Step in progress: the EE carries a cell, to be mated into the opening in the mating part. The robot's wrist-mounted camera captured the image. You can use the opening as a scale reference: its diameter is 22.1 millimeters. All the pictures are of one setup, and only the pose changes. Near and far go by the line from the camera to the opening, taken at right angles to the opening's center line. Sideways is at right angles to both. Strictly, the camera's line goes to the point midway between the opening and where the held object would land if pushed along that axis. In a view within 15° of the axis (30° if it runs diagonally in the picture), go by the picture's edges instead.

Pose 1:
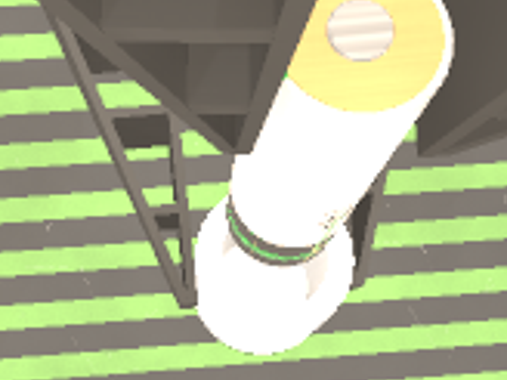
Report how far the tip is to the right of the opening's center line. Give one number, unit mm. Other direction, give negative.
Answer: -2
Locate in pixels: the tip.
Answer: [280, 213]
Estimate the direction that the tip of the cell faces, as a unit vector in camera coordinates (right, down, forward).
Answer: [0.00, 0.28, 0.96]

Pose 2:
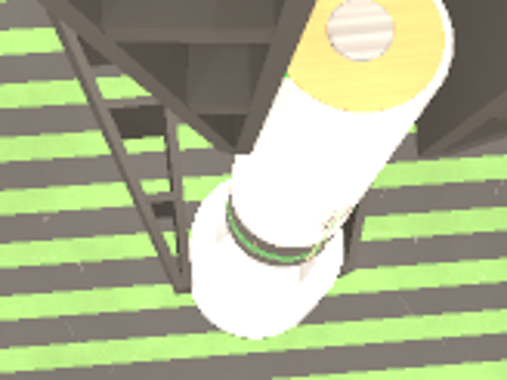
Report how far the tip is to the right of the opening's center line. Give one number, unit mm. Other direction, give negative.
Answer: 0
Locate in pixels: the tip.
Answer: [280, 213]
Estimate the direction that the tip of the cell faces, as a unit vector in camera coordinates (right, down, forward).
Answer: [0.00, 0.28, 0.96]

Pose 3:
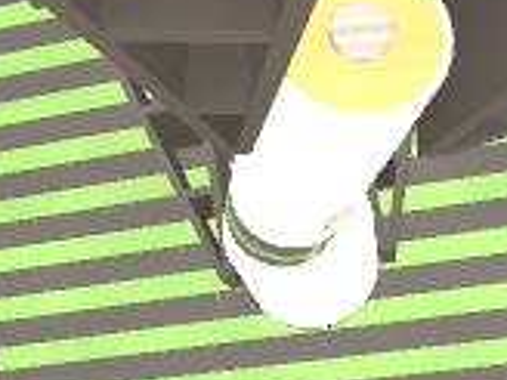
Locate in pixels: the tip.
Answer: [280, 213]
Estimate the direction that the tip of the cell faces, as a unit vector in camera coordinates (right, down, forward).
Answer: [0.00, 0.28, 0.96]

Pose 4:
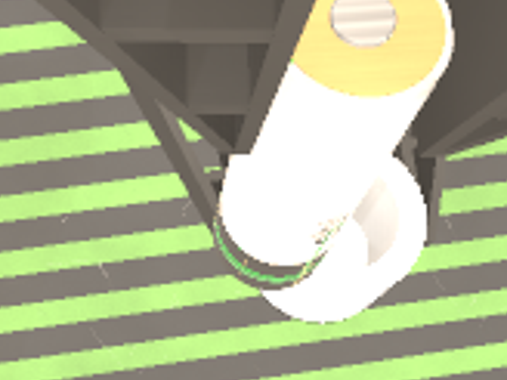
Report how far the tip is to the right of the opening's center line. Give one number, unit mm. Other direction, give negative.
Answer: -10
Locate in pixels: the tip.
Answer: [268, 237]
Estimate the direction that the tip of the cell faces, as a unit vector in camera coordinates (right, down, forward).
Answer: [-0.04, 0.37, 0.93]

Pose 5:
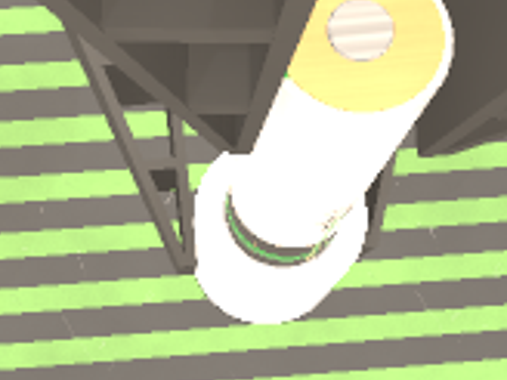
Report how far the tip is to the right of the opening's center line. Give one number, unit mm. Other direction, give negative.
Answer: 0
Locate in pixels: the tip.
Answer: [280, 213]
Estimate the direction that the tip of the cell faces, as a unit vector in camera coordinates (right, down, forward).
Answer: [0.00, 0.28, 0.96]

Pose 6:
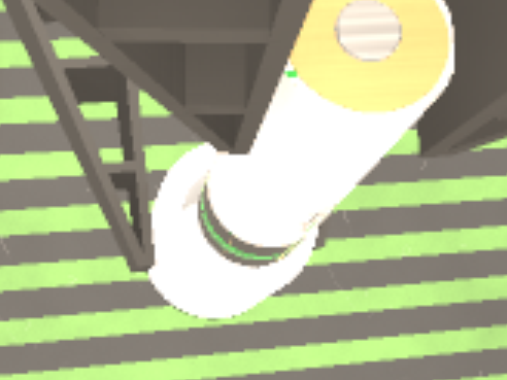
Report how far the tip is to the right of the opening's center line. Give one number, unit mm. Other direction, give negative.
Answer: 1
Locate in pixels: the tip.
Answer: [252, 212]
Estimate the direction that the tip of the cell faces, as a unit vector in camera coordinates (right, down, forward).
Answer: [-0.09, 0.28, 0.96]
